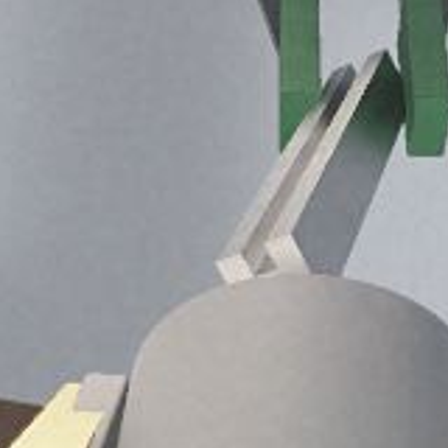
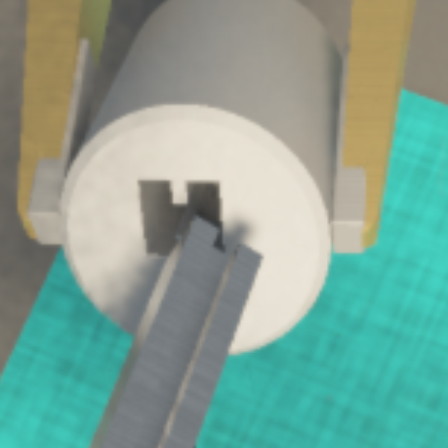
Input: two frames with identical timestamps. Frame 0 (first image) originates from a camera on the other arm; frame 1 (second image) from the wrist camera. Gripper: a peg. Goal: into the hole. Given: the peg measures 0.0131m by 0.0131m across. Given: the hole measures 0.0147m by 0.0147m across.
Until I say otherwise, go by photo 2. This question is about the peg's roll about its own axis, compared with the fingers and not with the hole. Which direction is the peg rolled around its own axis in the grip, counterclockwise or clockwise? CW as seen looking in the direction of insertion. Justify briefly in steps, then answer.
Across its tip, its midline runs from x=181, y=238 to x=247, y=276
Square in the fingers, that would run from x=178, y=251 to x=251, y=264
So it's rolled about 29° clockwise
So: Clockwise
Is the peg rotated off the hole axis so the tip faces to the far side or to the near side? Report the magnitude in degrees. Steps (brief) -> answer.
If it were straight, the peg would be seen about 29° from end-on
It's seen about 48° from end-on
Its tail end leans 48 - 29 = 19° to the far side, so its tip points to the near side
So: 19° to the near side
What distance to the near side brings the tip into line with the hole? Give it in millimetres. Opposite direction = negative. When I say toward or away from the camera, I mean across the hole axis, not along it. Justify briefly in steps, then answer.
Photo 2: tip at x=214, y=257, hole at x=181, y=220
Photo 1: tip at x=272, y=284, hole at x=321, y=365
Let g be the gap along the axis, d the offset away from photo 2's camera, and s the offset to the right in photo 2
s ≈ 7.4 mm
In photo 2 it looks 3.9 mm out along the axis: 0.47 g + 0.88 d - 0.03 s = 3.9
In photo 1 it looks 12.0 mm out along the axis: 0.75 g - 0.63 d - 0.21 s = 12.0
Solving: g = 15.2 mm, d = -3.4 mm
So: -3.4
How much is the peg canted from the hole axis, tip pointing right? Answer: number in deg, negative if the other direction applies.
4
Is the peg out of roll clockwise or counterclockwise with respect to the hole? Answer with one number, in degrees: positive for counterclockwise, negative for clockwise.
-32
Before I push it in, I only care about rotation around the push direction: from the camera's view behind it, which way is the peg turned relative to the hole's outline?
Clockwise
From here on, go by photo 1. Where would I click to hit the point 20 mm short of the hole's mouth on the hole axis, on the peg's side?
x=326, y=269
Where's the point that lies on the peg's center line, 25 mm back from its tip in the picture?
x=306, y=217
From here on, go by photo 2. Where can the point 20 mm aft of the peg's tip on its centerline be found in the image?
x=181, y=343
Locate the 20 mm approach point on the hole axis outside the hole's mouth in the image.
x=163, y=273
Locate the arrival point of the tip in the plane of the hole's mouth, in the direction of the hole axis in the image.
x=225, y=217
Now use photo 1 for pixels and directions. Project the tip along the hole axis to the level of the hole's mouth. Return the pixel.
x=264, y=359
